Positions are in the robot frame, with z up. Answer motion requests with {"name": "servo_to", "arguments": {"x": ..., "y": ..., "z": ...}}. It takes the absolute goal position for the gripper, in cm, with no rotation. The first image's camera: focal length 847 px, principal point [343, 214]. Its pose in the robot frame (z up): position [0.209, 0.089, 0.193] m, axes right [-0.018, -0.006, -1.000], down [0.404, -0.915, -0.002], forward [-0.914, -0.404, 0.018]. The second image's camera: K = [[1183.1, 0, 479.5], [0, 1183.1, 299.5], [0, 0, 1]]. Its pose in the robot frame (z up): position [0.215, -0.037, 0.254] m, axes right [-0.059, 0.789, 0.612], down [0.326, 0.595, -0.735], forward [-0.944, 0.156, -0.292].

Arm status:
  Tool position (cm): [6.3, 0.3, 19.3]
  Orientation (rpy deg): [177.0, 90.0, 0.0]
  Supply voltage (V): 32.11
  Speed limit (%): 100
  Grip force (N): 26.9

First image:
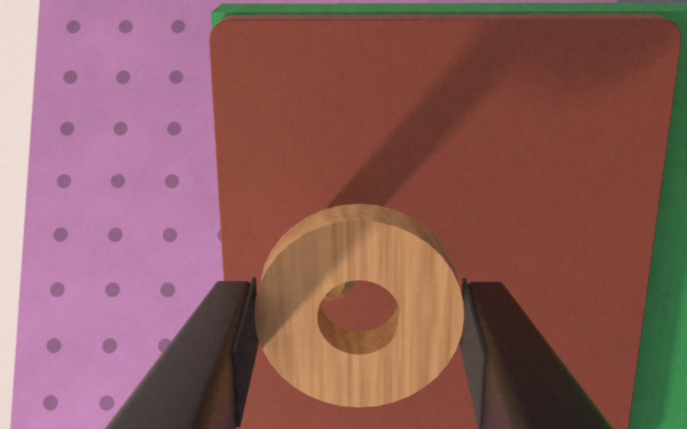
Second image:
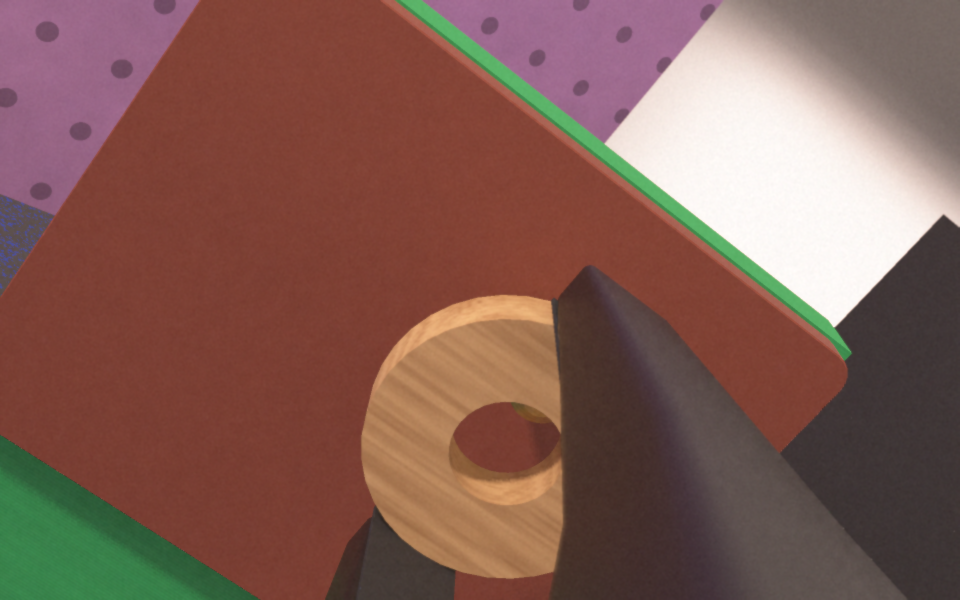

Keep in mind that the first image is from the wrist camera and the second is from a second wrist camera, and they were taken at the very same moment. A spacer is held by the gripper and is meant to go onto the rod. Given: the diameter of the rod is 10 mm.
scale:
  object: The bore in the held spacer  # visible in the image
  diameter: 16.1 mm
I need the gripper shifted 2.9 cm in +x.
{"name": "servo_to", "arguments": {"x": 9.2, "y": 0.3, "z": 19.3}}

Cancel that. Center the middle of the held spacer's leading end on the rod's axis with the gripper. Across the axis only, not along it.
{"name": "servo_to", "arguments": {"x": 6.3, "y": 0.5, "z": 19.9}}
